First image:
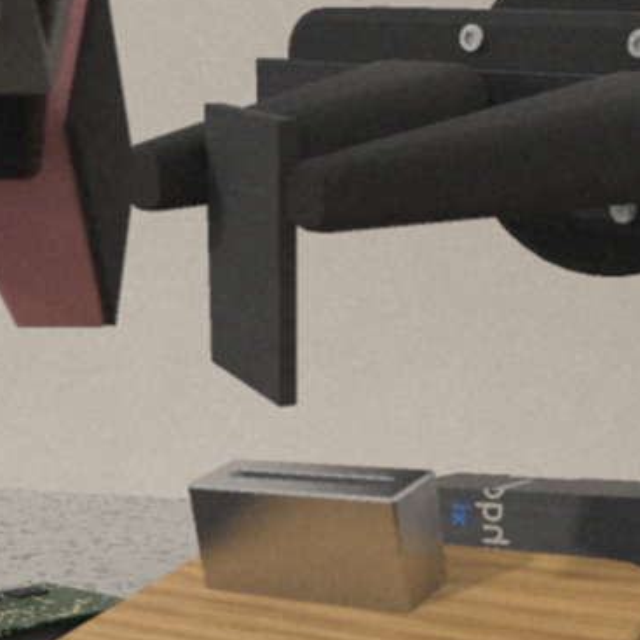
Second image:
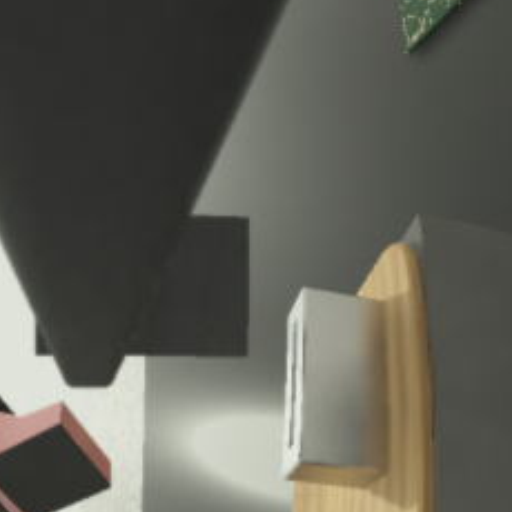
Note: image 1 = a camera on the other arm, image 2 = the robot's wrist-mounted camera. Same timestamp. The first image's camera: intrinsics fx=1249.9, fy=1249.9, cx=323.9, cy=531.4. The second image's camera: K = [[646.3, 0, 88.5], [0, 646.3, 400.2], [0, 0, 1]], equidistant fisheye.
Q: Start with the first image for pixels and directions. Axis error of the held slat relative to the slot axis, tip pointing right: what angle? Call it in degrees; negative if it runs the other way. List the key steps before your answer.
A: Tip at [251, 382]
30 mm back along its center line: [248, 161]
If it were straight, that would be at [215, 162]
The difference has a component of 32.5 px right
At about 7.63 px/mm, that's 32.5 / 7.63 = 4.3 mm
Its back end leans asin(4.3 / 30) = 8° that way, so its tip points left
Answer: -8
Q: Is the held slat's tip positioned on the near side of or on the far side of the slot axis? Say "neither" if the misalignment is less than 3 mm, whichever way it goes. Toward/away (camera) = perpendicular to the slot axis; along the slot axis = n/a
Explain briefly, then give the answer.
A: The first image: tip at [251, 382], slot at [307, 477]
The second image: tip at [247, 287], slot at [293, 381]
Let g be the gap along the axis, d the offset away from the first image's camera, and s the offset to the right in the first image
s ≈ -5.5 mm
In the first image it looks 14.2 mm out along the axis: 0.96 g + 0.3 d + 0.01 s = 14.2
In the second image it looks -14.9 mm across the axis (down is positive): -0.89 d + 0.46 s = -14.9
Solving: g = 10.5 mm, d = 13.9 mm
Answer: far side
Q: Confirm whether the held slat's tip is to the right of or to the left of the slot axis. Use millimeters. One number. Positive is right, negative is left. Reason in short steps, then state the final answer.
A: Tip at [251, 382], slot at [307, 477]
Gap along the axis ≈ 10.6 mm
Pushed straight in, it lands at [263, 454]
Its miss has a component of 40.2 px left
Scale that way ≈ 7.26 px/mm
Offset = 40.2 / 7.26 = 5.5 mm
Answer: -5.5
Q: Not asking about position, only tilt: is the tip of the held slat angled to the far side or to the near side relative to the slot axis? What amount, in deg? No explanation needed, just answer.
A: far side, 4 degrees
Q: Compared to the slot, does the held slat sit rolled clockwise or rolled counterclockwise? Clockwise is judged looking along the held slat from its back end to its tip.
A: clockwise
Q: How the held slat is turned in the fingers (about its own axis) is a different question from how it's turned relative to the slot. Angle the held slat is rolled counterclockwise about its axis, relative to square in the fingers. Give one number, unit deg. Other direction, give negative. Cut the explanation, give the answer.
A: -31
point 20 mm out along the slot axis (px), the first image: [285, 328]
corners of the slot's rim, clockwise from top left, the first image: [228, 475], [240, 469], [392, 478], [380, 485]
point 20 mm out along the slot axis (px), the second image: [182, 365]
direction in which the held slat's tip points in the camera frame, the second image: [1.00, 0.00, 0.00]
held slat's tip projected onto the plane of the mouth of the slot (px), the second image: [306, 296]
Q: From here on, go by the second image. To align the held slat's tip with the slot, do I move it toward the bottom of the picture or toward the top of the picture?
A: down
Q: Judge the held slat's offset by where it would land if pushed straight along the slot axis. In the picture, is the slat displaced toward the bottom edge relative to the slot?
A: No
